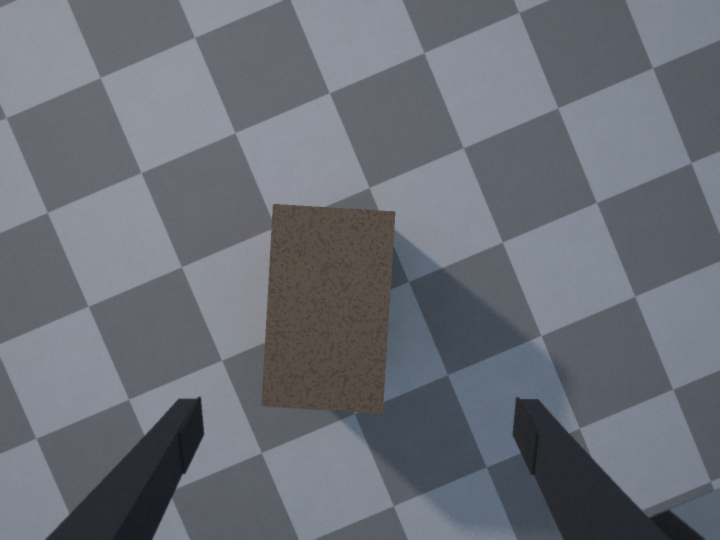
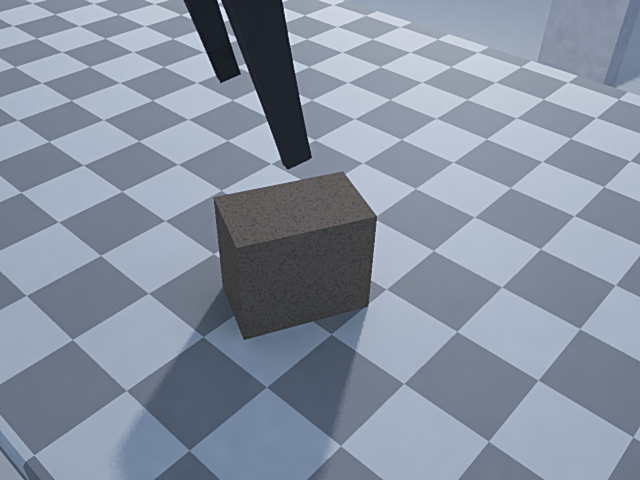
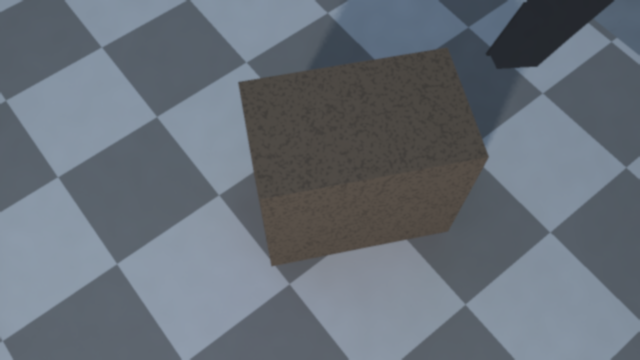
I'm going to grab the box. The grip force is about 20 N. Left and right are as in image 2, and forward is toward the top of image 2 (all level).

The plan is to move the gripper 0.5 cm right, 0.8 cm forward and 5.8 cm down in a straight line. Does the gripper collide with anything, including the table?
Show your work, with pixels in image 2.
Path of the gripper's tip: [259, 115] to [274, 209]
Height above the table: 12.9 cm to 7.1 cm
Nothing is in the way.
Answer: No
